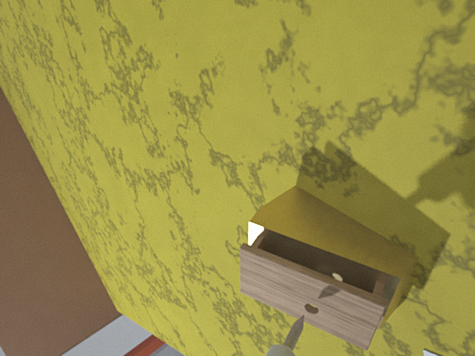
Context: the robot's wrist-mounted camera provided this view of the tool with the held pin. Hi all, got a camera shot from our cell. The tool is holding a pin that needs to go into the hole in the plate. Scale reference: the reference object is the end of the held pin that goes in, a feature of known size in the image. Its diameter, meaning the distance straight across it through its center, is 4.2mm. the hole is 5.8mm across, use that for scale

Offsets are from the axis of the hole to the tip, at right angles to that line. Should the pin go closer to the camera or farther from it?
Farther

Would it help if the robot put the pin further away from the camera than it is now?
Yes

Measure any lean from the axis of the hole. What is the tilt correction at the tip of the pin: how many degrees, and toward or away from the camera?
10° toward the camera

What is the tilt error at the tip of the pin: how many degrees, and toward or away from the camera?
10° away from the camera

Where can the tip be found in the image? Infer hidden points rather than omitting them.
[303, 315]

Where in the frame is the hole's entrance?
[311, 309]

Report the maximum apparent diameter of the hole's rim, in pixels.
15

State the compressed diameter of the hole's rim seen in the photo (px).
8

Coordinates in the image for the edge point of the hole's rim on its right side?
[318, 312]

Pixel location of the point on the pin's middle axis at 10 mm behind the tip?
[294, 333]

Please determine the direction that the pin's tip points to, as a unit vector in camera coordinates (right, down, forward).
[0.48, -0.37, 0.79]

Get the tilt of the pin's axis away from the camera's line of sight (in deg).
47

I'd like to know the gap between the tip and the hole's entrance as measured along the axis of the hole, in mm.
7

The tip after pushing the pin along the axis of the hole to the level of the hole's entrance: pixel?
[309, 302]

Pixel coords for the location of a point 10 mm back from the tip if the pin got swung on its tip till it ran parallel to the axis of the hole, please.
[294, 336]
